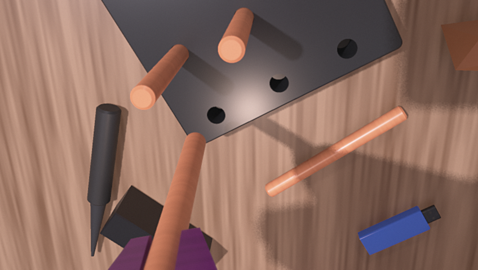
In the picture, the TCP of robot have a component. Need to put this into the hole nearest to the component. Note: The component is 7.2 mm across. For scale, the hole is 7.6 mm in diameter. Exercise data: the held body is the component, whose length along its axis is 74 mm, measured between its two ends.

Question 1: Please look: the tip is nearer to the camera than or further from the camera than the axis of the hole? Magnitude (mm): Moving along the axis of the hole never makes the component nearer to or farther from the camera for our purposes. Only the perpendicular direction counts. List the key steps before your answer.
Tip at (195, 141), hole at (216, 115)
Gap along the axis ≈ 31.0 mm
Pushed straight in, it lands at (207, 110)
Its miss has a component of 1.4 px nearer to the camera
Scale that way ≈ 2.3 px/mm
Offset = 1.4 / 2.3 = 0.6 mm
Final answer: 0.6 mm nearer

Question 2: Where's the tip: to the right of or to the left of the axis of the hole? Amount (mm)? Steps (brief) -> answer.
Tip at (195, 141), hole at (216, 115)
Gap along the axis ≈ 31.0 mm
Pushed straight in, it lands at (207, 110)
Its miss has a component of 9.6 px to the left
Scale that way ≈ 2.47 px/mm
Offset = 9.6 / 2.47 = 3.9 mm
Final answer: 3.9 mm left

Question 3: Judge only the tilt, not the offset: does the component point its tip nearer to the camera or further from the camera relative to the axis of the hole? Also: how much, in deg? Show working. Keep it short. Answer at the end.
If it were straight, the component would be seen about 25° from end-on
It's seen about 23° from end-on
Its back end leans 25 - 23 = 2° nearer to the camera, so its tip points further from the camera
Final answer: 2° further
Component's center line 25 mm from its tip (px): (187, 174)
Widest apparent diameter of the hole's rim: 19 px
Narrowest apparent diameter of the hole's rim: 17 px
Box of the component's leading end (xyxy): [187, 133, 203, 148]
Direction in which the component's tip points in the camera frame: [0.02, -0.37, 0.93]
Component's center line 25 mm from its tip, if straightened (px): (182, 174)
